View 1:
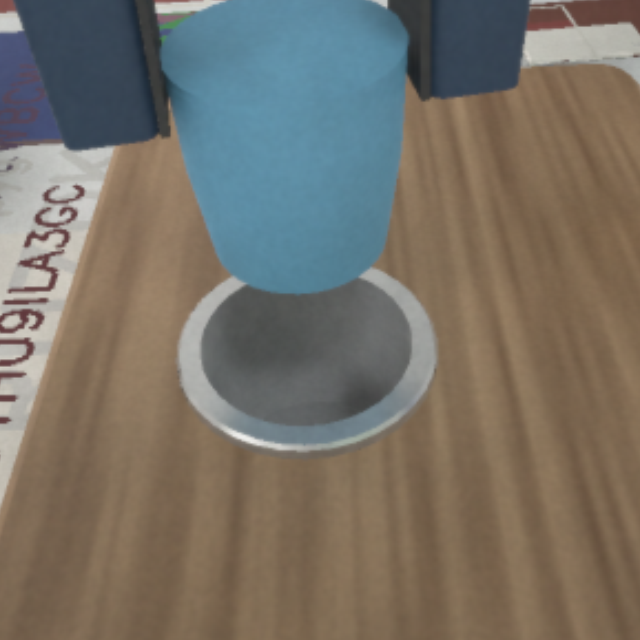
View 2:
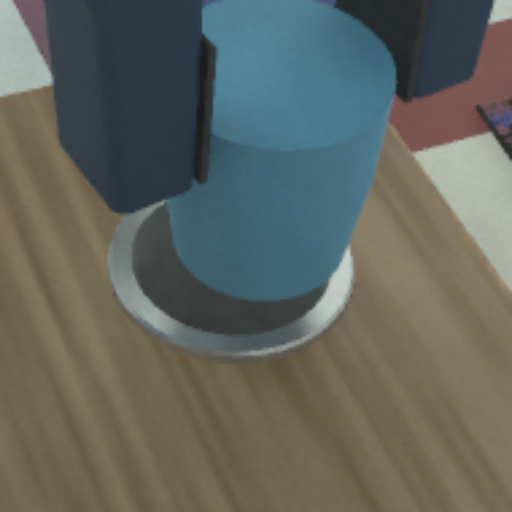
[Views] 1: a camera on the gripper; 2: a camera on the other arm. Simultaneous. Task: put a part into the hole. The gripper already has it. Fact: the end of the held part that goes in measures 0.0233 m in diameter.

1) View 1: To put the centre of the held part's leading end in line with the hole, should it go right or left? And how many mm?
left, 0.4 mm
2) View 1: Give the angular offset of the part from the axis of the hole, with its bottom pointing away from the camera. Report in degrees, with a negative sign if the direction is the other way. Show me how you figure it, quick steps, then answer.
If it were straight, the part would be seen about 50° from end-on
It's seen about 50° from end-on
Its tail end leans 50 - 50 = 0°
Answer: 0
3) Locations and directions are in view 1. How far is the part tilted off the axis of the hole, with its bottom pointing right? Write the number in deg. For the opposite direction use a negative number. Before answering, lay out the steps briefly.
Bottom at (300, 234)
20 mm back along its center line: (286, 84)
If it were straight, that would be at (288, 83)
The difference has a component of 1.3 px left
At about 9.77 px/mm, that's 1.3 / 9.77 = 0.1 mm
Its tail end leans asin(0.1 / 20) = 0° that way
Answer: 0
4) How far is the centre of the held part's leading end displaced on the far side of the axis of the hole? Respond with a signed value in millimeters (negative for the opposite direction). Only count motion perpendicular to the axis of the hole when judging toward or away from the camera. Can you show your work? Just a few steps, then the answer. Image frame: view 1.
View 1: bottom at (300, 234), hole at (305, 339)
View 2: bottom at (259, 235), hole at (231, 257)
Let g be the gap along the axis, d the offset away from view 1's camera, and s the offset to the right in view 1
s ≈ 0.4 mm
In view 1 it looks 11.8 mm out along the axis: 0.69 g + 0.72 d = 11.8
In view 2 it looks 2.8 mm out along the axis: 0.68 g - 0.63 d - 0.37 s = 2.8
Solving: g = 10.3 mm, d = 6.5 mm
Answer: 6.5
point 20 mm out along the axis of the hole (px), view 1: (294, 201)
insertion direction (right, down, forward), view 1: [0.07, 0.84, 0.54]
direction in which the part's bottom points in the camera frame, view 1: [0.08, 0.83, 0.55]
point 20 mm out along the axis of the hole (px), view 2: (241, 136)
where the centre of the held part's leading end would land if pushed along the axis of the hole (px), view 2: (253, 295)
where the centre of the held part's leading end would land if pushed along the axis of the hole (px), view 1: (305, 300)
